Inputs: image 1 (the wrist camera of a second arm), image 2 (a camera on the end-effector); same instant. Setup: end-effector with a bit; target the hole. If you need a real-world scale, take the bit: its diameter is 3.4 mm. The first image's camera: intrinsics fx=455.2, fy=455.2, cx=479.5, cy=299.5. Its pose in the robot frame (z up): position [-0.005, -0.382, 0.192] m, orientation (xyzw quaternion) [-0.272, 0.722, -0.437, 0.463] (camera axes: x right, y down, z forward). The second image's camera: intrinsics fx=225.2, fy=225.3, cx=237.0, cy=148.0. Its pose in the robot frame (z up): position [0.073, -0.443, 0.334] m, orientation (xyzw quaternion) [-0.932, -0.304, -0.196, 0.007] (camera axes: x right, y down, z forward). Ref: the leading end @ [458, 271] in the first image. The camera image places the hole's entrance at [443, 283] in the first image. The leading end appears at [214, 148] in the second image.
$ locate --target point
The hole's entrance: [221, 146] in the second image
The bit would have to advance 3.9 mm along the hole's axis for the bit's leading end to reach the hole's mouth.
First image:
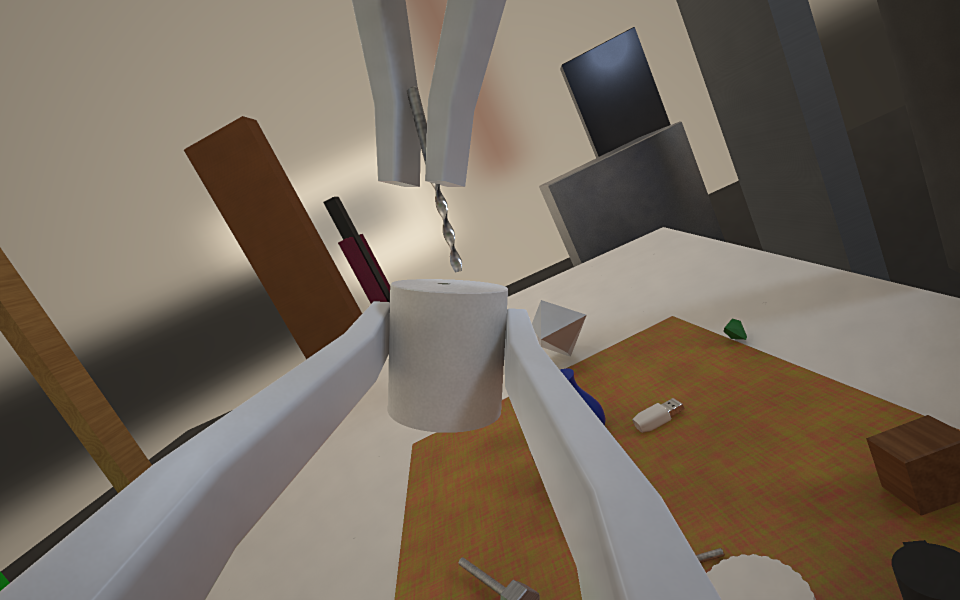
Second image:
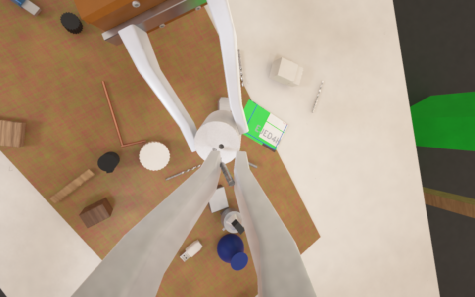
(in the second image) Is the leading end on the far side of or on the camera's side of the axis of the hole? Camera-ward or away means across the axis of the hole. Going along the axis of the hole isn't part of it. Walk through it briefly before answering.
The second image: leading end at [214, 148], hole at [221, 146]
The first image: leading end at [458, 271], hole at [443, 283]
Let g be the gap along the axis, d the offset away from the second image's camera, and s the offset to the right in the second image
s ≈ -4.2 mm
In the second image it looks 3.1 mm out along the axis: 0.38 g + 0.92 d + 0.03 s = 3.1
In the first image it looks 3.7 mm out along the axis: 0.99 g + 0.07 d + 0.08 s = 3.7
Solving: g = 3.9 mm, d = 1.9 mm
Answer: far side
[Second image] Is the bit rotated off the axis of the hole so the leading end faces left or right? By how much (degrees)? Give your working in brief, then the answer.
Leading end at [214, 148]
50 mm back along its center line: [229, 179]
If it were straight, that would be at [200, 184]
The difference has a component of 25.5 px right
At about 1.92 px/mm, that's 25.5 / 1.92 = 13.3 mm
Its rear end leans asin(13.3 / 50) = 15° that way, so its leading end points left
Answer: left, 15°
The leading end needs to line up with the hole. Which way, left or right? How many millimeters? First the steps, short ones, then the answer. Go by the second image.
Leading end at [214, 148], hole at [221, 146]
Gap along the axis ≈ 3.9 mm
Pushed straight in, it lands at [215, 146]
Its miss has a component of 5.7 px left
Scale that way ≈ 1.35 px/mm
Offset = 5.7 / 1.35 = 4.2 mm
Answer: right, 4.2 mm
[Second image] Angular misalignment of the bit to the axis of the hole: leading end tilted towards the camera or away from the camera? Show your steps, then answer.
Leading end at [214, 148]
50 mm back along its center line: [229, 179]
If it were straight, that would be at [200, 184]
The difference has a component of 11.6 px towards the camera
At about 1.66 px/mm, that's 11.6 / 1.66 = 7.0 mm
Its rear end leans asin(7.0 / 50) = 8° that way, so its leading end points away from the camera
Answer: away
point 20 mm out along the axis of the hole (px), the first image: [446, 216]
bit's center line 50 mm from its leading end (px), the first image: [416, 104]
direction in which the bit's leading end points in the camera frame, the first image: [0.24, 0.97, 0.06]
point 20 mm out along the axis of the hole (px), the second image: [217, 157]
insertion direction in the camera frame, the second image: [0.05, -0.37, 0.93]
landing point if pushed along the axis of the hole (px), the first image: [458, 284]
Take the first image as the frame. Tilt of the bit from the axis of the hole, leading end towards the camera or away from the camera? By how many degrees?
towards, 6°
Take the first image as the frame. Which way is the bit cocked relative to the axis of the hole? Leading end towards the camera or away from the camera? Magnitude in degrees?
towards, 6°
